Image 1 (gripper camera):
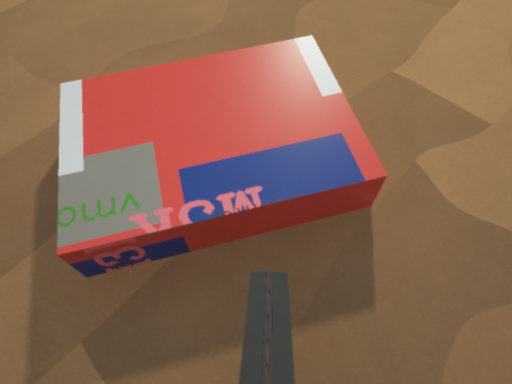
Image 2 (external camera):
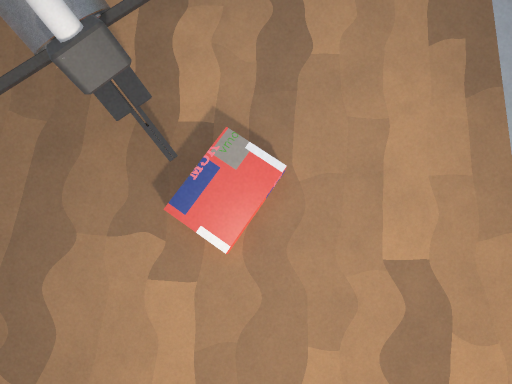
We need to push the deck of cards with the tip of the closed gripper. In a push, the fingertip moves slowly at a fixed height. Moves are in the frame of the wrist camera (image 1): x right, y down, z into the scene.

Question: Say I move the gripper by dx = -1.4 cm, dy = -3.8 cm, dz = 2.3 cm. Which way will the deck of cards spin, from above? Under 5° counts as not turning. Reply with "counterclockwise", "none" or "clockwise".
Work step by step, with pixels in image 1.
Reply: The push goes from (268, 305) to (216, 147).
In image 1, it goes mostly up.
The center of mass is at (211, 143). Projected to the push's height, it's at (210, 135).
The push's line passes through the center of mass.
Pushing up, through the center of mass, slides it with almost no turn.
Answer: none

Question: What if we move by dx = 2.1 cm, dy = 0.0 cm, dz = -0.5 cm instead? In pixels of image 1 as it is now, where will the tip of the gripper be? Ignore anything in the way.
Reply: (369, 313)

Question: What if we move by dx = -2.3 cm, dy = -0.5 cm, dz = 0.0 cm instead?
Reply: (165, 285)
